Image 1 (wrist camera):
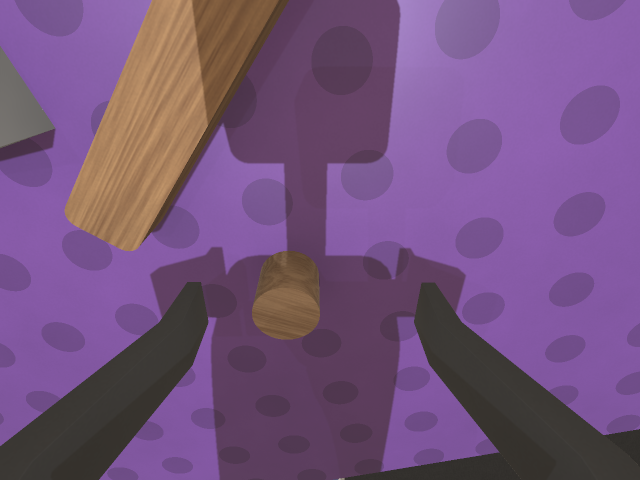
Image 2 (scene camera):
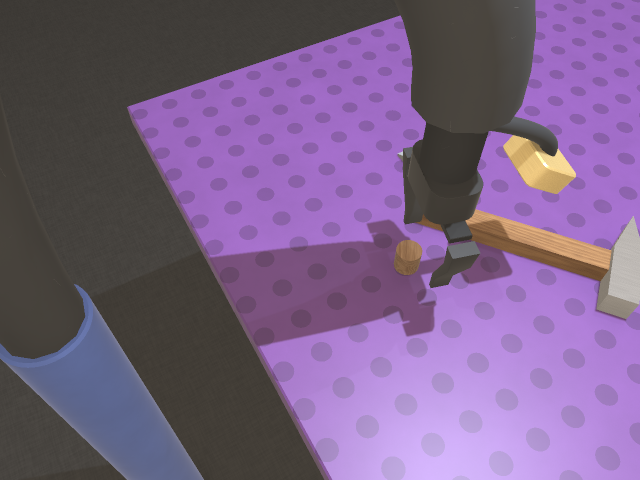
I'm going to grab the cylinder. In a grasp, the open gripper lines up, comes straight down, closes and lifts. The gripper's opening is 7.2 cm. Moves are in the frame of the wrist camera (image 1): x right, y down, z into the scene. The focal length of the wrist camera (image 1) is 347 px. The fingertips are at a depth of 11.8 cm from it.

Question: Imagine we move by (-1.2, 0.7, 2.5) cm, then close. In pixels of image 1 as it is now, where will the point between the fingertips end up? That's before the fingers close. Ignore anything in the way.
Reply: (283, 310)

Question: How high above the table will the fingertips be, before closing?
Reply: 1.4 cm

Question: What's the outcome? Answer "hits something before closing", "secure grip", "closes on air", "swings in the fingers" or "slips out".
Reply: secure grip
